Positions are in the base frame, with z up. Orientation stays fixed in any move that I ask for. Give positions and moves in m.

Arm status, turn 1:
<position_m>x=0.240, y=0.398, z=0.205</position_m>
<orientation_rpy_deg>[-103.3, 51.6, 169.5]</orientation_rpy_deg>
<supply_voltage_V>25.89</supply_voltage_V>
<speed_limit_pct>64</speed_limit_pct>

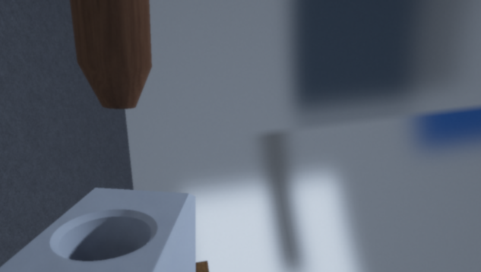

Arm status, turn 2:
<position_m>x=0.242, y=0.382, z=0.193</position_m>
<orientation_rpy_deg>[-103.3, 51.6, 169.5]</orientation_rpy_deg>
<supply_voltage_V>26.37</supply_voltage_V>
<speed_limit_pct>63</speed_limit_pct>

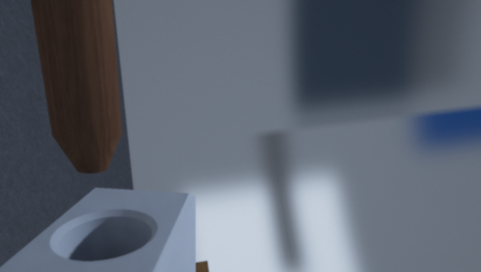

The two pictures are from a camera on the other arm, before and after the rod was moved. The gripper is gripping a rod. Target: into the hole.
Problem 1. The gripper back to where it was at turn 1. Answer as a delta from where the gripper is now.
x=-0.002, y=0.016, z=0.012
